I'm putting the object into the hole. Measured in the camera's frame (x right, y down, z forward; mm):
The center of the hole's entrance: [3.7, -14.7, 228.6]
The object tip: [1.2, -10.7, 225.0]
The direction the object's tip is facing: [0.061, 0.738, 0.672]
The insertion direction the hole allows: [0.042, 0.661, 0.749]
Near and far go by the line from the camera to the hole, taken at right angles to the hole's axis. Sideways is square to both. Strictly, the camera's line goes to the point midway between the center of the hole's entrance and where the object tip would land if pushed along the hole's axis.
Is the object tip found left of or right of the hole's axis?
Left
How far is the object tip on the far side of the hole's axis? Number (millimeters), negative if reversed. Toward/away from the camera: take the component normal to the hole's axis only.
-5.3
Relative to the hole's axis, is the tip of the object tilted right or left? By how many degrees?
1 degree right
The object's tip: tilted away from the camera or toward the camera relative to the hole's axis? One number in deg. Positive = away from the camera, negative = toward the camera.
-6
